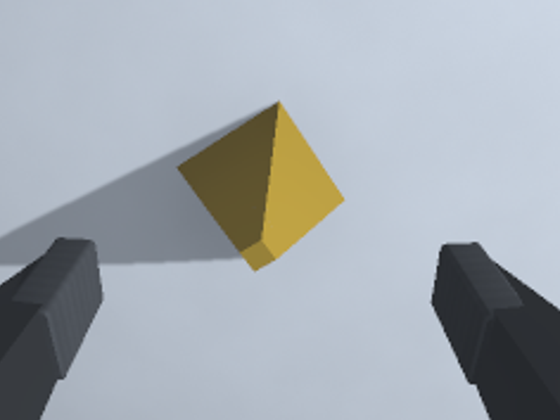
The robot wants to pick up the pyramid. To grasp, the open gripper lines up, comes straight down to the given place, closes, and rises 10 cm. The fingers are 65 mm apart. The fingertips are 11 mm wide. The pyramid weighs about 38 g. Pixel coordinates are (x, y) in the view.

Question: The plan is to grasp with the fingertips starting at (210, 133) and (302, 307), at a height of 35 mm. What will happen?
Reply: It's held firmly, and lifts cleanly.
